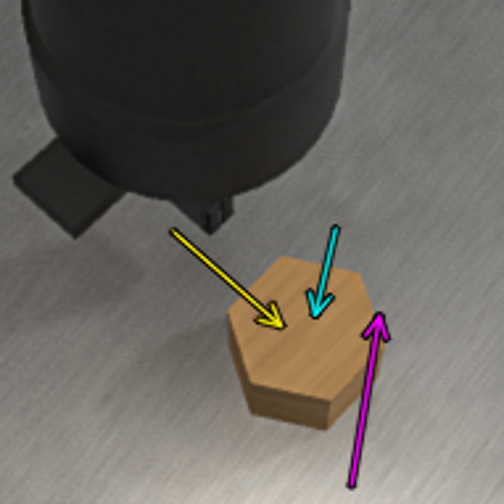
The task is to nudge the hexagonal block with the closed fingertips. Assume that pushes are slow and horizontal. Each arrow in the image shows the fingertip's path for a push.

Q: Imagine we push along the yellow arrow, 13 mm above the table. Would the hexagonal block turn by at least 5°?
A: No.
